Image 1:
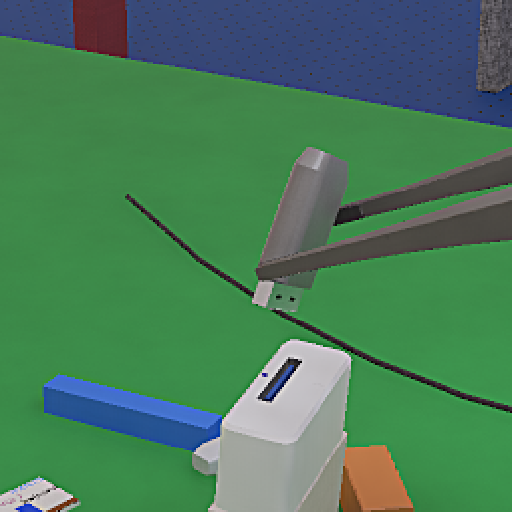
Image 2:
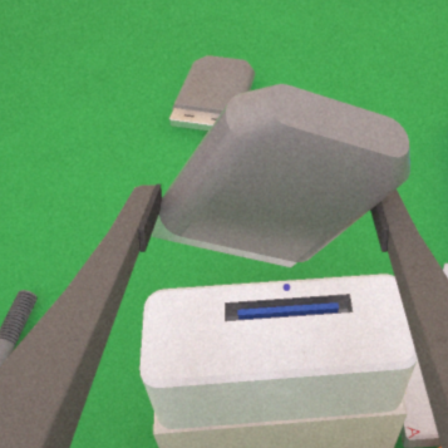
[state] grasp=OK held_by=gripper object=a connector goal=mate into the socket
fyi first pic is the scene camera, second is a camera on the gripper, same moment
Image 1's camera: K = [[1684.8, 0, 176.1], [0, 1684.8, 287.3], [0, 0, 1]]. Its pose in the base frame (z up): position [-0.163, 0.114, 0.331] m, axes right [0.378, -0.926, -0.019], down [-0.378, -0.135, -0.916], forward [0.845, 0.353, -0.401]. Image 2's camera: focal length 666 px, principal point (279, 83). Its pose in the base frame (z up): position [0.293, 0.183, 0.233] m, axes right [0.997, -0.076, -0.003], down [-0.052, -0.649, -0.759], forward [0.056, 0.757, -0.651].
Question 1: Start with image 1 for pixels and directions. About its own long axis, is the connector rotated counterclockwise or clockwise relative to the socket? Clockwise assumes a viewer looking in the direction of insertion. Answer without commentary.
Clockwise
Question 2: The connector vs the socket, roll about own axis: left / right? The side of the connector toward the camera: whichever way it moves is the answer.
Left
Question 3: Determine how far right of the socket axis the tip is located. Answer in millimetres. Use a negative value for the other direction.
-4.1
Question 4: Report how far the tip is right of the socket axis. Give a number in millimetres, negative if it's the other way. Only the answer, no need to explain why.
-4.1
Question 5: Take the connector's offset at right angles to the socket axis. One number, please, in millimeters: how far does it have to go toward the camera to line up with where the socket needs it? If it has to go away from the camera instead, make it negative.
-13.6 mm
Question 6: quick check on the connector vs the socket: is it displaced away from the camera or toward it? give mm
toward the camera, 13.6 mm
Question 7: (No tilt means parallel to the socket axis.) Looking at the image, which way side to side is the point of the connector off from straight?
Left
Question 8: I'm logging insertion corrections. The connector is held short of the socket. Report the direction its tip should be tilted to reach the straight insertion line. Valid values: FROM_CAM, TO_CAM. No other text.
FROM_CAM
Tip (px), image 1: (274, 307)
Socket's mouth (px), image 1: (280, 379)
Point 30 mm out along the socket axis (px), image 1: (288, 296)
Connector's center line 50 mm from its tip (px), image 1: (328, 154)
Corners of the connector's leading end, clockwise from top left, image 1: (251, 302), (282, 307), (295, 312), (265, 307)
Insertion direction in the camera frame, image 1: [-0.06, 0.90, 0.43]
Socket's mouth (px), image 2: (288, 307)
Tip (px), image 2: (224, 242)
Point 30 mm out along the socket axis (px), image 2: (290, 244)
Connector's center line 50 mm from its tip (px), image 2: (340, 121)
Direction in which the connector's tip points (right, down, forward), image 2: [-0.43, 0.56, 0.71]
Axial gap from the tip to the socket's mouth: 32.4 mm
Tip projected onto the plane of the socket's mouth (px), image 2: (231, 311)
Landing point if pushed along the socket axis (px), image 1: (265, 398)
